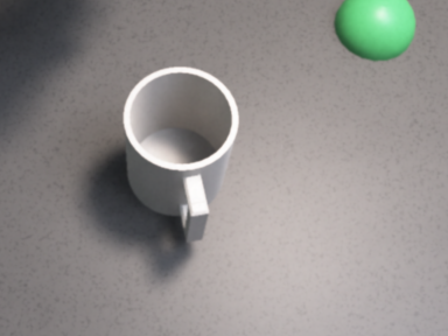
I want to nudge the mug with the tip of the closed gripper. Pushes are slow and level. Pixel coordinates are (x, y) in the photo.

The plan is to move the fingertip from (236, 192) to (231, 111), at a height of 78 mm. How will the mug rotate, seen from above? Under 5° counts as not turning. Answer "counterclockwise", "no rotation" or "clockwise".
counterclockwise
